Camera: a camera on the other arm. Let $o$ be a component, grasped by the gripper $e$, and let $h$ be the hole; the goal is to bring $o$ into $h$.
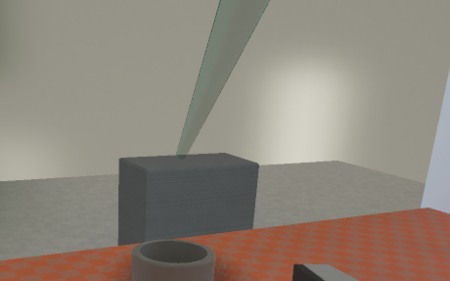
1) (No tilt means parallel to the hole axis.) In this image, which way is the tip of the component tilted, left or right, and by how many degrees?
Left, 18 degrees
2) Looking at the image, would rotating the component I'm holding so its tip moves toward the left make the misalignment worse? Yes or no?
Yes
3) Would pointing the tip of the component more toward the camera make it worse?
No
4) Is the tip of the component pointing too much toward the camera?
No
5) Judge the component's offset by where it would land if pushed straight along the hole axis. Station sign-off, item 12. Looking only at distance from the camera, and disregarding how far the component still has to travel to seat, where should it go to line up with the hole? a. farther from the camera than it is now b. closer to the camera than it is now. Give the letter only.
a
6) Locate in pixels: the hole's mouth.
(173, 251)
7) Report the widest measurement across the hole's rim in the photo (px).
68
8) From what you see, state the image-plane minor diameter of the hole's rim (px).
22
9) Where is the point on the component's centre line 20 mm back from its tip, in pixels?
(213, 76)
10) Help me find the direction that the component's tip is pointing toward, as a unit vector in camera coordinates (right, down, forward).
[-0.36, 0.74, 0.57]
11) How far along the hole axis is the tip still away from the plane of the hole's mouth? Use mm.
23.9 mm
